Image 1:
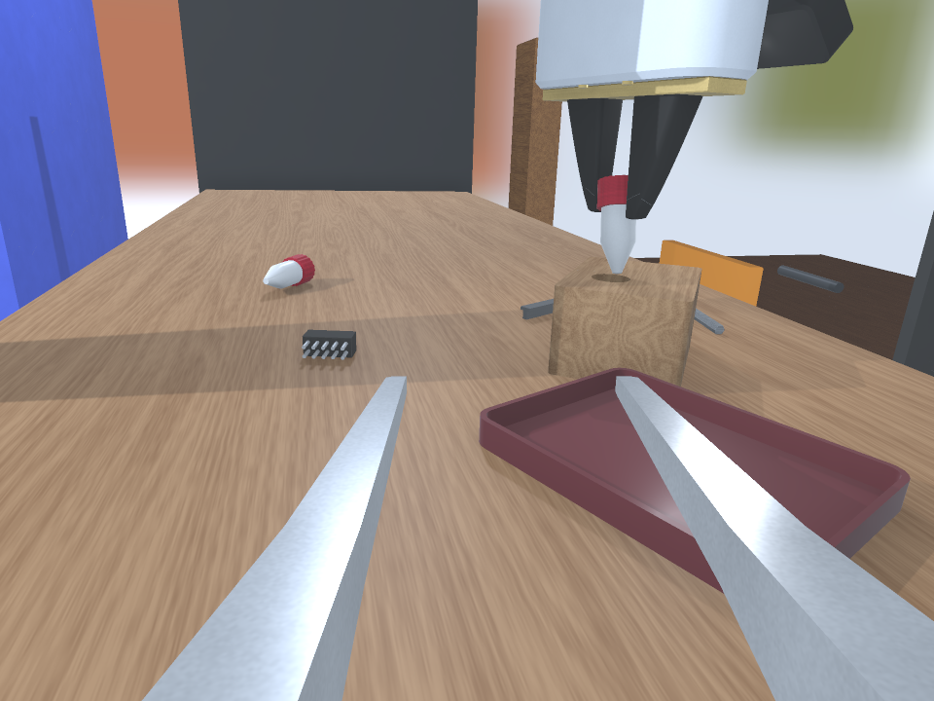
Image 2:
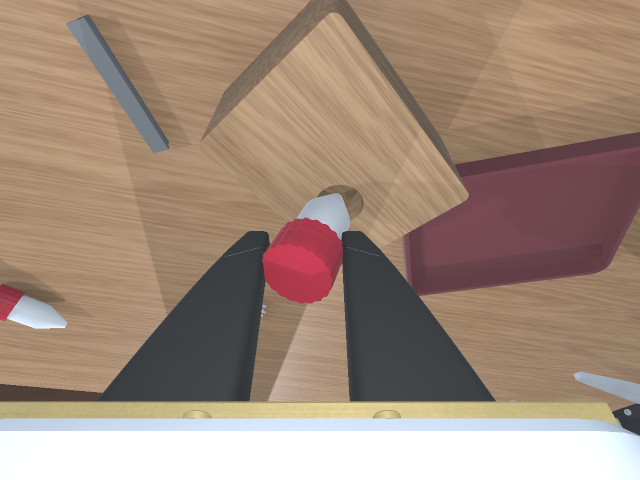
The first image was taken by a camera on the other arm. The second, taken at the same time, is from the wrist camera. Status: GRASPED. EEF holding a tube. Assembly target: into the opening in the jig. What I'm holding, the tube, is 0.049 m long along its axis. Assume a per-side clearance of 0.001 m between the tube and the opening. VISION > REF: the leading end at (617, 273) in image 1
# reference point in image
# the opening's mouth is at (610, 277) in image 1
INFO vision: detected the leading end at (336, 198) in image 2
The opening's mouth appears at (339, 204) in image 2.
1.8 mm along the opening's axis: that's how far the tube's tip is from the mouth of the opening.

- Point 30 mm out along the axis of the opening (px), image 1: (617, 220)
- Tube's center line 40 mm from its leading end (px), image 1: (619, 197)
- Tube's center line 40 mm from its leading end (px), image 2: (305, 257)
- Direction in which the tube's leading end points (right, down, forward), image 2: [0.28, -0.57, 0.77]
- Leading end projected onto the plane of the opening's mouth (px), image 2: (336, 195)
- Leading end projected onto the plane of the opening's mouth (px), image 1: (616, 276)

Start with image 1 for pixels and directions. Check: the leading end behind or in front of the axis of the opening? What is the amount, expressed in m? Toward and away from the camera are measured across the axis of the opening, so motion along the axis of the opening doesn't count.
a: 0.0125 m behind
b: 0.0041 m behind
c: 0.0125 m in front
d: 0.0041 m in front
b

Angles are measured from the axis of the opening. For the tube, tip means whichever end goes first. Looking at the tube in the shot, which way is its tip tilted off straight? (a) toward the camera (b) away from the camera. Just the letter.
a

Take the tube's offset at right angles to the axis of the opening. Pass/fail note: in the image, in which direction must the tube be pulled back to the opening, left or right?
Left

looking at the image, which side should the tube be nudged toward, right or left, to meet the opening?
left

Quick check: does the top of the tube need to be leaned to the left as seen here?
No.

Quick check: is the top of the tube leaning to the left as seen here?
Yes.
